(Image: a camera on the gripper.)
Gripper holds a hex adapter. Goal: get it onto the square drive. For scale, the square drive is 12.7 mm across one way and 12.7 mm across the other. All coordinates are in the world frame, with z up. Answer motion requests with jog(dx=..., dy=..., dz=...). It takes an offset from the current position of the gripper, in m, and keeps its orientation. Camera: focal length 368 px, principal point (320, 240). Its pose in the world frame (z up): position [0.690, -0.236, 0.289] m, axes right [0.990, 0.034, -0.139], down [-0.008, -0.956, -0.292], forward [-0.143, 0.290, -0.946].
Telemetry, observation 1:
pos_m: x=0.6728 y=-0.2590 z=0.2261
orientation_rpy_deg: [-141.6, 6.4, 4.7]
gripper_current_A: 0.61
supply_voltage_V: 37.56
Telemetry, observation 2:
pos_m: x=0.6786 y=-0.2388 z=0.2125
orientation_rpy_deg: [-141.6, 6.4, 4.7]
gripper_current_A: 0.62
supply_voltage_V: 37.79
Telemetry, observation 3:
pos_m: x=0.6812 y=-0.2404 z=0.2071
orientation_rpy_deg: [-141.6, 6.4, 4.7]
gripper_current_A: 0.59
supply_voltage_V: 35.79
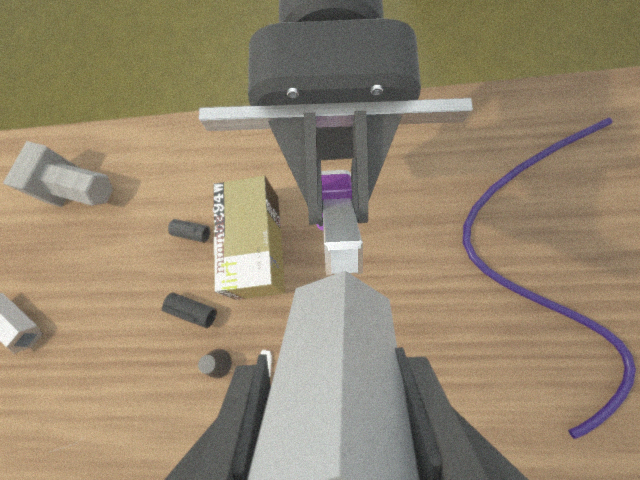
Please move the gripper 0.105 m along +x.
jog(dx=0.1050, dy=0.0000, dz=0.0000)
